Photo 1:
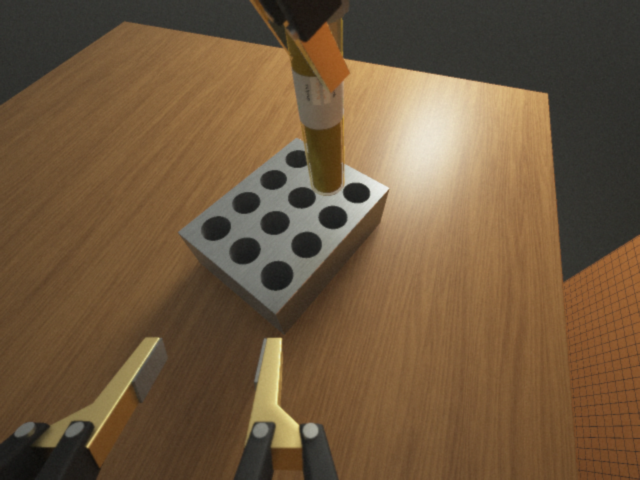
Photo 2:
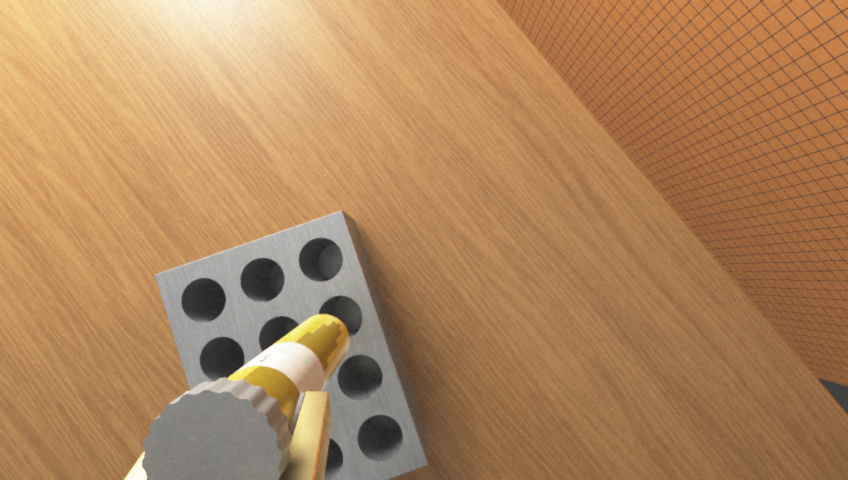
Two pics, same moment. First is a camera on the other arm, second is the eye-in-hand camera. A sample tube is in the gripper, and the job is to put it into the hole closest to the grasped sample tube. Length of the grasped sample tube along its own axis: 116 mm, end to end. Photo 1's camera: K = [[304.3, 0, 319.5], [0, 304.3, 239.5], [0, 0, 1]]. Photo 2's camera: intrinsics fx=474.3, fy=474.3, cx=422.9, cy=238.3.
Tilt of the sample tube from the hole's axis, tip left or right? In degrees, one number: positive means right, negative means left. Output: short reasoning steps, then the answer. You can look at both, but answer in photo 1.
Tip at [327, 183]
50 mm back along its center line: [322, 125]
If it were straight, that would be at [328, 122]
The difference has a component of 6.0 px left
At about 1.76 px/mm, that's 6.0 / 1.76 = 3.4 mm
Its rear end leans asin(3.4 / 50) = 4° that way, so its tip points right
=> +4
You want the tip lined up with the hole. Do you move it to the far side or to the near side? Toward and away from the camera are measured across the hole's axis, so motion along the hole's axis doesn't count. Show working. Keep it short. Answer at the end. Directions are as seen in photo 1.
Tip at [327, 183], hole at [332, 217]
Gap along the axis ≈ 44.6 mm
Pushed straight in, it lands at [327, 220]
Its miss has a component of 3.4 px to the near side
Scale that way ≈ 0.97 px/mm
Offset = 3.4 / 0.97 = 3.5 mm
=> Far side
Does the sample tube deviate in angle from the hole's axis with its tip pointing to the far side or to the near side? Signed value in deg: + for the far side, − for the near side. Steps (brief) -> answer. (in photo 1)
If it were straight, the sample tube would be seen about 43° from end-on
It's seen about 40° from end-on
Its rear end leans 43 - 40 = 3° to the near side, so its tip points to the far side
=> +3
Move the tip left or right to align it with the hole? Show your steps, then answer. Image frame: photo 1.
Tip at [327, 183], hole at [332, 217]
Gap along the axis ≈ 44.6 mm
Pushed straight in, it lands at [327, 220]
Its miss has a component of 5.8 px left
Scale that way ≈ 1.2 px/mm
Offset = 5.8 / 1.2 = 4.8 mm
=> Right
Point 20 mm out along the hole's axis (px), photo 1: [333, 201]
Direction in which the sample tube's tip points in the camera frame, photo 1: [0.08, 0.50, 0.86]
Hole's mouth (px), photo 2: [340, 318]
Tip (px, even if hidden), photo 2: [323, 340]
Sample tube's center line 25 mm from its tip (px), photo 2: [310, 353]
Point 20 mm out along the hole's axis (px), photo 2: [333, 321]
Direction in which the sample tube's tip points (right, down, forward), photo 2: [0.00, -0.01, 1.00]
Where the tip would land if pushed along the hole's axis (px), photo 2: [340, 328]
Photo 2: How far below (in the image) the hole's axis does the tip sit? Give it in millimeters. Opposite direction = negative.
+5.9
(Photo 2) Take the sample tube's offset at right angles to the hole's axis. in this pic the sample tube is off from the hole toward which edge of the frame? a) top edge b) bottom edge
b
